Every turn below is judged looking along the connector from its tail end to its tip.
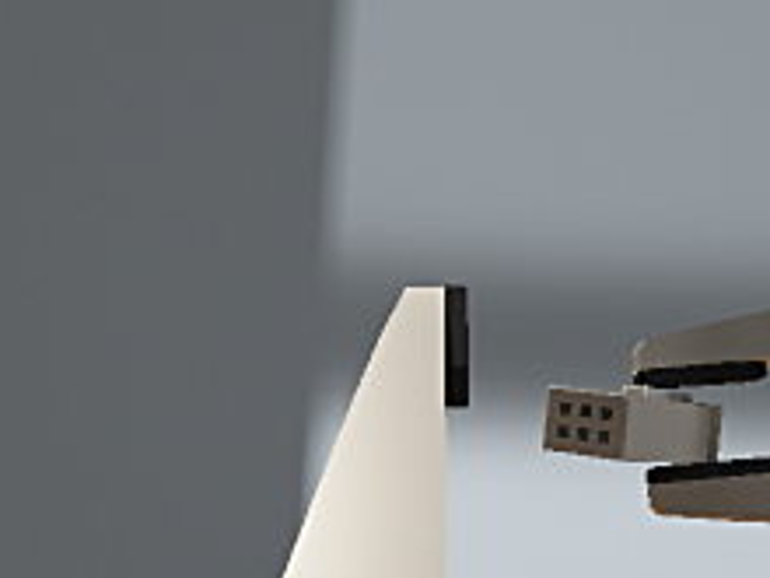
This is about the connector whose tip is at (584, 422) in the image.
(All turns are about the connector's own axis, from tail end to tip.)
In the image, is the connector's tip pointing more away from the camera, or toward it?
toward

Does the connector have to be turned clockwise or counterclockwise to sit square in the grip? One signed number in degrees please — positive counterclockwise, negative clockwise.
-15

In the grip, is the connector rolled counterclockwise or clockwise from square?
counterclockwise
